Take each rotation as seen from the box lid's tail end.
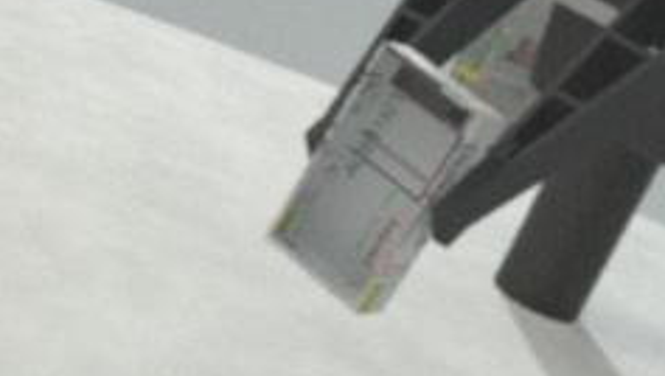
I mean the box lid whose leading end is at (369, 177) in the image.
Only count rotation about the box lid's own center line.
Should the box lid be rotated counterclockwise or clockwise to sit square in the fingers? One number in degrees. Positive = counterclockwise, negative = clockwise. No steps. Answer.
-7
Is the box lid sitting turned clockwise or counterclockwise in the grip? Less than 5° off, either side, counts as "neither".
Counterclockwise
